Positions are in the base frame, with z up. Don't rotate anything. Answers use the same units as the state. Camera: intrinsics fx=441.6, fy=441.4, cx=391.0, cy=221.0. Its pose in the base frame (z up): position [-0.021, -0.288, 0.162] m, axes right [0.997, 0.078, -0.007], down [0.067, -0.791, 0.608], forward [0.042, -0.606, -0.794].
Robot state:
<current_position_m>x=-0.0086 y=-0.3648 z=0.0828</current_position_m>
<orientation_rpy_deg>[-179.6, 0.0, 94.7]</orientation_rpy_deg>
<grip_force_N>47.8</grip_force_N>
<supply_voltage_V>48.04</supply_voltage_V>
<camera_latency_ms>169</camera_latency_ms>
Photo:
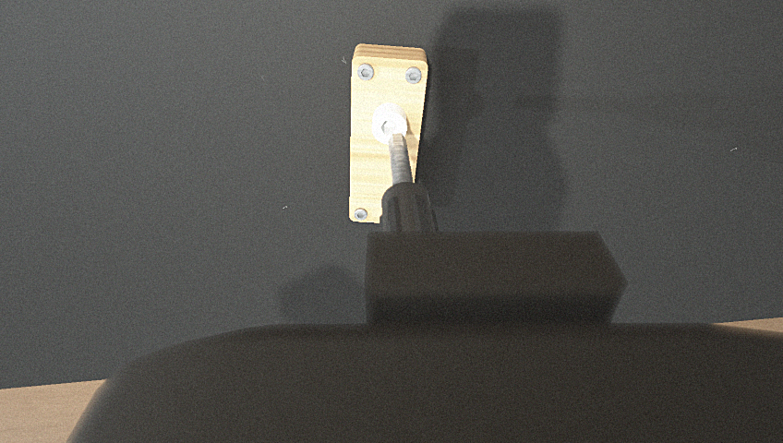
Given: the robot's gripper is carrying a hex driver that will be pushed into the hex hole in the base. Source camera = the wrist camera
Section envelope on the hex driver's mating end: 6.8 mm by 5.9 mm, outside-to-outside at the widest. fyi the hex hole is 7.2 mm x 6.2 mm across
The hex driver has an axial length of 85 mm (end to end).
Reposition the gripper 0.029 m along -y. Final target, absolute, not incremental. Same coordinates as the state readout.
x=-0.0086 y=-0.3938 z=0.0828

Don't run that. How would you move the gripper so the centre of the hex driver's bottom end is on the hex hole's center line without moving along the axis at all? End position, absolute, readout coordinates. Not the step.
x=-0.0114 y=-0.3670 z=0.0828
